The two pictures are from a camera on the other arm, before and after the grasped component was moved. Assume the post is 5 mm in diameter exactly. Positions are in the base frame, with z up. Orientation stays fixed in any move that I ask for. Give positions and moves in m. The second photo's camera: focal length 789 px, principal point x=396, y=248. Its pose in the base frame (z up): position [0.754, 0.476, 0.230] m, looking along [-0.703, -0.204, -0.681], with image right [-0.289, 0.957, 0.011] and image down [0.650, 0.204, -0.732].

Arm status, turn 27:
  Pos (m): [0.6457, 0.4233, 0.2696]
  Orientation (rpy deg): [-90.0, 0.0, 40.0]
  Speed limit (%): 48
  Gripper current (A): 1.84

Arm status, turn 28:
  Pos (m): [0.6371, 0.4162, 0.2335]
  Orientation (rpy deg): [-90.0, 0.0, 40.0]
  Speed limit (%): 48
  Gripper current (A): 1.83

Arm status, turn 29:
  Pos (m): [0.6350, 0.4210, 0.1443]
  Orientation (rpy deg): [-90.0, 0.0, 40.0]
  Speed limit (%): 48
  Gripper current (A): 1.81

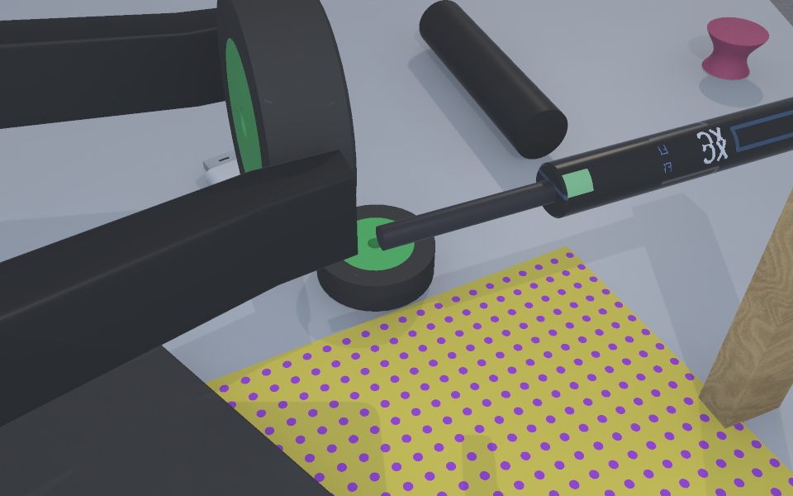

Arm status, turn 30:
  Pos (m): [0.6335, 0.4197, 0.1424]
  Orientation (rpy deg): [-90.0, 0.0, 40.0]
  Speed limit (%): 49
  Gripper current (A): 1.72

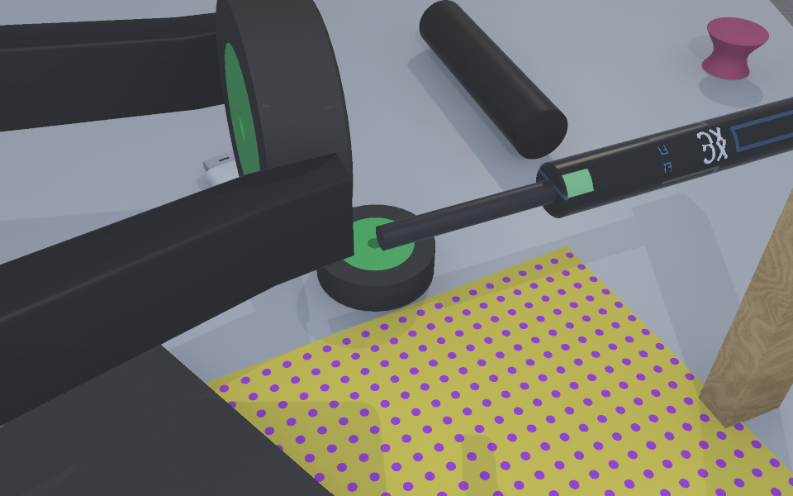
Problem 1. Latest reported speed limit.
49%
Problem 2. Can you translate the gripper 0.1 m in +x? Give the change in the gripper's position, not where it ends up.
[0.1000, 0.0000, 0.0000]
